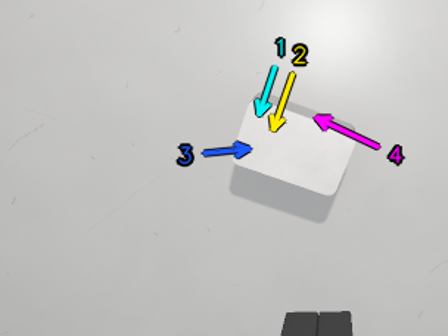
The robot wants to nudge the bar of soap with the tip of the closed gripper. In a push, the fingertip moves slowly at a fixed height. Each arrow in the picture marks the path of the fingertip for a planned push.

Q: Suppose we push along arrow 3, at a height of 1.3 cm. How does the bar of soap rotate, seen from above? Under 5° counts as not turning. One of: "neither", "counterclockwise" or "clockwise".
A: neither
